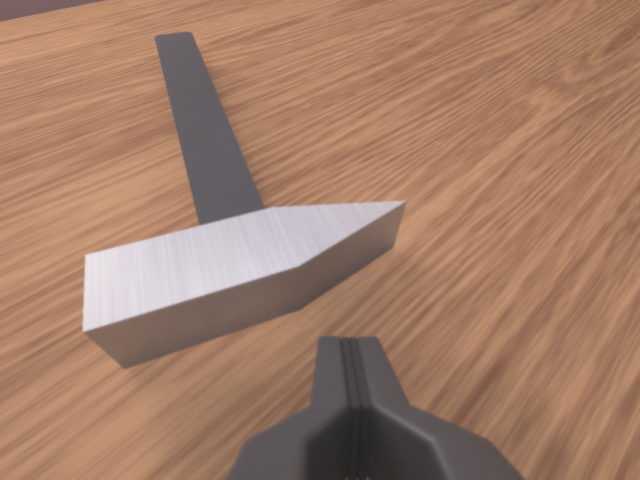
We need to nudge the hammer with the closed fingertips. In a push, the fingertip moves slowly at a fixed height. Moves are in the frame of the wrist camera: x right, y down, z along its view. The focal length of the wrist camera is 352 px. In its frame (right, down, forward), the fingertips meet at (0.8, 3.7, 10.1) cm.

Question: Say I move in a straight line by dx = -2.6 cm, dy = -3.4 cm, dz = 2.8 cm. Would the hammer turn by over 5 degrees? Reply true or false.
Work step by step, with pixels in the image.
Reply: The push goes from (347, 368) to (270, 247).
In the image, it goes mostly up.
The center of mass is at (232, 249). Projected to the push's height, it's at (231, 244).
The push's line passes right of the center of mass.
Pushing up, right of the center of mass, turns it counterclockwise.
Answer: true
